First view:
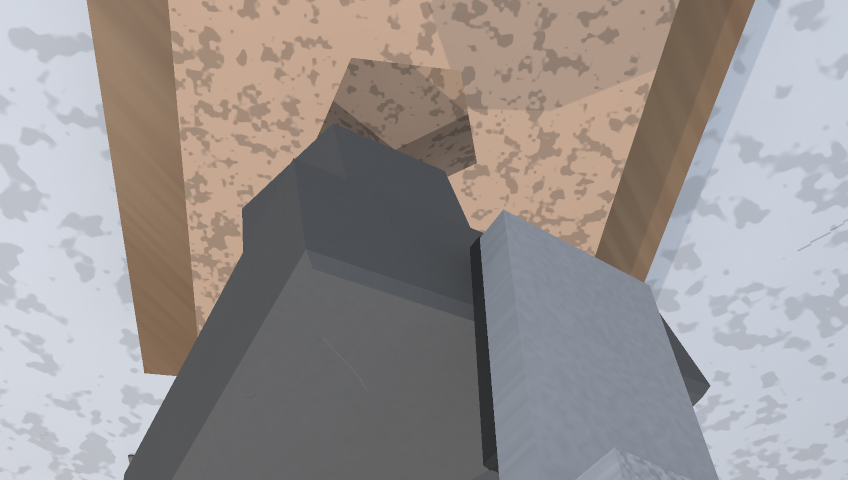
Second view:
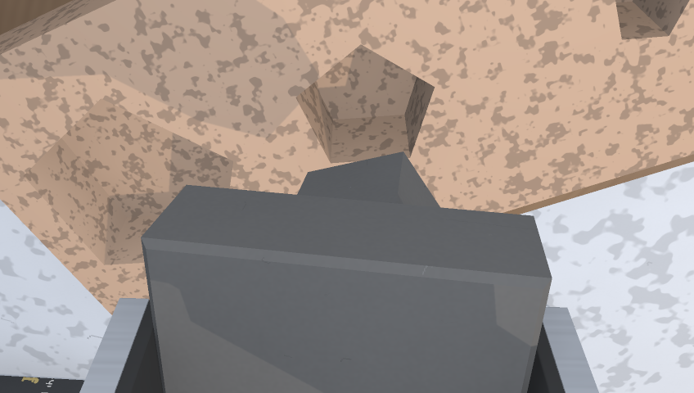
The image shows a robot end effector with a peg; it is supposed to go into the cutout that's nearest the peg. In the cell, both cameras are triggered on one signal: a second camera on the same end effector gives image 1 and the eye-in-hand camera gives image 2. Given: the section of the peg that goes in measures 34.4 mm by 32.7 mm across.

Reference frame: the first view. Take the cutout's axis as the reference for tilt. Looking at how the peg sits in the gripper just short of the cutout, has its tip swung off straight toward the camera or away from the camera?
Its tip has swung 3° away from the camera.

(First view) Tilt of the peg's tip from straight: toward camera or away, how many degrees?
Away, 3°

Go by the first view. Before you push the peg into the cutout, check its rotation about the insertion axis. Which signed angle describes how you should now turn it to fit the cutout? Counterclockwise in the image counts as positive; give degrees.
+24°

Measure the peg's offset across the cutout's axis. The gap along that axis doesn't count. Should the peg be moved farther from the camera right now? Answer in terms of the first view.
Yes

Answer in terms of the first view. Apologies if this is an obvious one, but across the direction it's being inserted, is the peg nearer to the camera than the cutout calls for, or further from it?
nearer

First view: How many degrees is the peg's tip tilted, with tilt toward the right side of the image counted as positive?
-12°

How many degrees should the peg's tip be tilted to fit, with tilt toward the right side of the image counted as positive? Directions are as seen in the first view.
12°

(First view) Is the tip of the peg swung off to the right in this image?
No.

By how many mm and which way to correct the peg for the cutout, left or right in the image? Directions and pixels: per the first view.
7 mm right

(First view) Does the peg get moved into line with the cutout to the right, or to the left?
right

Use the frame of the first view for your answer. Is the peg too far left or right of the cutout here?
left
